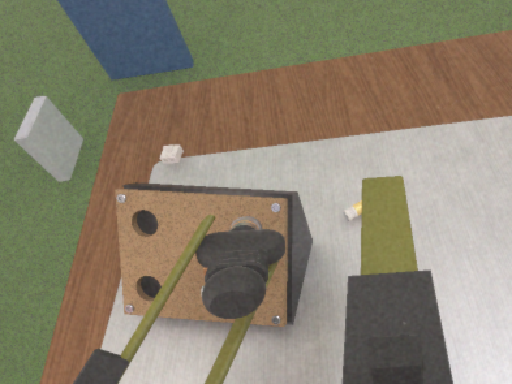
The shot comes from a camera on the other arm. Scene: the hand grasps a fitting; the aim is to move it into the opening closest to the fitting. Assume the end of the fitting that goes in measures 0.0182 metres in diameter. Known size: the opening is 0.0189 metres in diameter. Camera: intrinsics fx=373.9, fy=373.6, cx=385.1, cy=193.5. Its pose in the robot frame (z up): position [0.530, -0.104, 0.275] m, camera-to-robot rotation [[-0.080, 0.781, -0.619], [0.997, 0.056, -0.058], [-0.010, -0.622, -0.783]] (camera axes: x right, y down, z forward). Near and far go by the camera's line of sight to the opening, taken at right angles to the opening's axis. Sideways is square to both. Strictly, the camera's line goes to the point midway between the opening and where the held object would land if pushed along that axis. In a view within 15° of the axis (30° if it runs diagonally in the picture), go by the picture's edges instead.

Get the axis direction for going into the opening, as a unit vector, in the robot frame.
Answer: [-0.74, 0.00, -0.67]
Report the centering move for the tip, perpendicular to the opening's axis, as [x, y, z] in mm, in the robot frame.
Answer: [2.3, -2.2, -2.5]
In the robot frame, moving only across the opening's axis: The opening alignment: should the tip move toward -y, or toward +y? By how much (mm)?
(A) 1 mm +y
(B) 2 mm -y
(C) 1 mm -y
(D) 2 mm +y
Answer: B
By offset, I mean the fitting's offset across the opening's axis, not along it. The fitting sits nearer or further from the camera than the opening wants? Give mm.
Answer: Nearer, 4 mm.
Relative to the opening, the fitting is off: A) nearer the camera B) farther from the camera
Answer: A
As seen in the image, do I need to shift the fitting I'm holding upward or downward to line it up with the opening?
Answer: downward
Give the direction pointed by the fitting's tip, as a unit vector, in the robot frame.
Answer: [-0.81, -0.34, -0.49]
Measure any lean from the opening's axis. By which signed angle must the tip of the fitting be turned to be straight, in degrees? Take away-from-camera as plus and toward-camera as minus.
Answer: -11°
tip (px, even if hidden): (245, 229)
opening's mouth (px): (248, 229)
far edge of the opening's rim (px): (237, 236)
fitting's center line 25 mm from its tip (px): (242, 247)
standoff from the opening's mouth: 10 mm
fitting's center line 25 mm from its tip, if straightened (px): (226, 240)
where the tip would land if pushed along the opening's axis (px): (252, 225)
